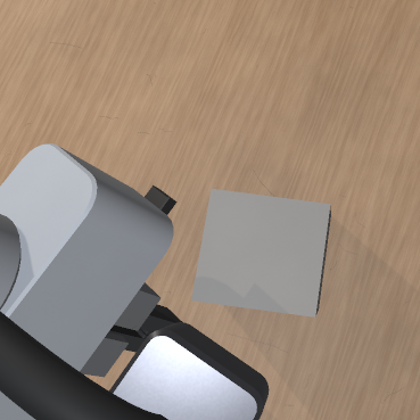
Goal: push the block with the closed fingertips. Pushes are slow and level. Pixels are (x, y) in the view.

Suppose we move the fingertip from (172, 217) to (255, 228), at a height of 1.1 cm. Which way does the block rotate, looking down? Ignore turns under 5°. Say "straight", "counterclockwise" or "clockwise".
clockwise
